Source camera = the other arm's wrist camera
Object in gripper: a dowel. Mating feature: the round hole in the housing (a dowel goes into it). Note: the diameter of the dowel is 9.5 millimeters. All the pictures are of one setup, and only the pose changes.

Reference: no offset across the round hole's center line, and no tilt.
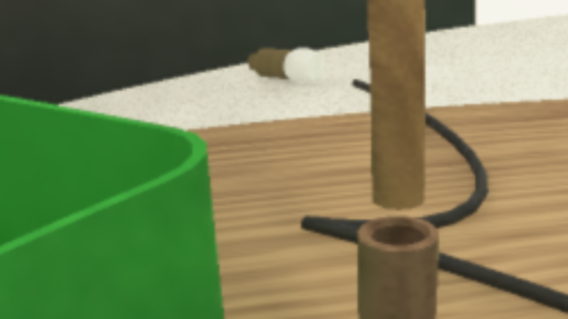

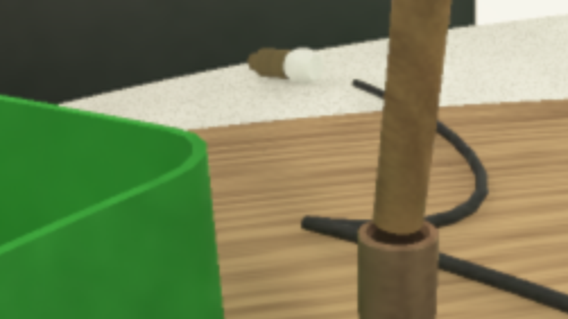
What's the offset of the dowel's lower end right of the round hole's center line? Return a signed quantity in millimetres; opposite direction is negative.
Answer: 0

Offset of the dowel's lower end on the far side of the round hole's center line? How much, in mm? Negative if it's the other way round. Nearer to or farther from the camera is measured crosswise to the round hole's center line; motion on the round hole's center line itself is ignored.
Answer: 2

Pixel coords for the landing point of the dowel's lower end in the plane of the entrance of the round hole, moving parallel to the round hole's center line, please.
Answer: (397, 227)

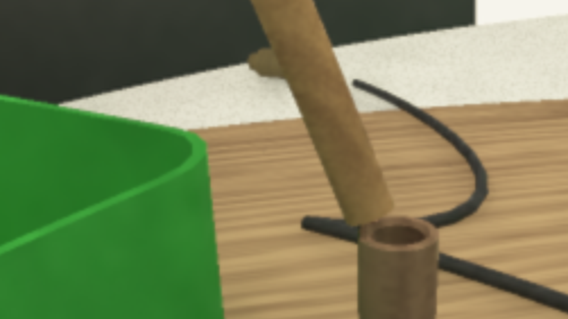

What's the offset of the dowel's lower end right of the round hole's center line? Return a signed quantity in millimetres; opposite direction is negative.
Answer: -5

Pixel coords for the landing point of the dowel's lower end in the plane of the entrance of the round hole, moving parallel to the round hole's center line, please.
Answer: (370, 231)
